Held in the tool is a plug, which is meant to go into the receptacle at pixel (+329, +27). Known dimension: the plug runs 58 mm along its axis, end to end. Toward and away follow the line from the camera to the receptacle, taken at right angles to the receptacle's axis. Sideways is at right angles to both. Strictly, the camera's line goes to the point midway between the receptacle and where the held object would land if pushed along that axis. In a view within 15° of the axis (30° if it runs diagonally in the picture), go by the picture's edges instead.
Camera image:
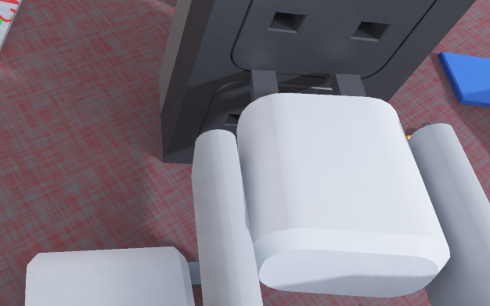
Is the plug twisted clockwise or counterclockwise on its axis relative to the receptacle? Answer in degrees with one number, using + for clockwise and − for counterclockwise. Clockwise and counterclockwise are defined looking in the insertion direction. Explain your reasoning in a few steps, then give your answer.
Across its tip, its midline runs from [250, 74] to [356, 79]
Matched to the receptacle, that would run from [252, 67] to [353, 85]
So it's rolled about 9° counterclockwise
So: -9
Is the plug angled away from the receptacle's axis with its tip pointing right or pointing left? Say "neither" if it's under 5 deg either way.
neither
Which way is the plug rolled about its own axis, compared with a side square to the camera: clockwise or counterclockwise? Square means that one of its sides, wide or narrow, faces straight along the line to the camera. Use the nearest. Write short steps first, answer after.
Across its tip, its midline runs from [250, 74] to [356, 79]
Square to the camera, that would run from [251, 89] to [359, 63]
So it's rolled about 22° clockwise
So: Clockwise
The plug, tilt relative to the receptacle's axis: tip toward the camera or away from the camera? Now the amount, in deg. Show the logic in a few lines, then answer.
Tip at [303, 76]
50 mm back along its center line: [337, 238]
If it were straight, that would be at [354, 253]
The difference has a component of 15.0 px toward the camera
At about 1.81 px/mm, that's 15.0 / 1.81 = 8.3 mm
Its back end leans asin(8.3 / 50) = 10° that way, so its tip points away from the camera
So: Away, 10 deg
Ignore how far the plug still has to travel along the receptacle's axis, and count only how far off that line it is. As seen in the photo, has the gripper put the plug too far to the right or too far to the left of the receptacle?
It has put it too far to the left.
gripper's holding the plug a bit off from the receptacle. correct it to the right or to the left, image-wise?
to the right
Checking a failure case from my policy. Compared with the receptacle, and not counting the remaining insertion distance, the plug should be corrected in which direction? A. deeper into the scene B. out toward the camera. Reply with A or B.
B
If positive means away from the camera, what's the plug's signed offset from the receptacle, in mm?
+12.5 mm
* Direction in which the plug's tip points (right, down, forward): [0.07, -0.74, 0.66]
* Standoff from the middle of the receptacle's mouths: 1.8 mm
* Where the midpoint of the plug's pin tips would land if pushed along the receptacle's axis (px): [301, 71]
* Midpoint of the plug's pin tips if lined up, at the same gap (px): [330, 32]
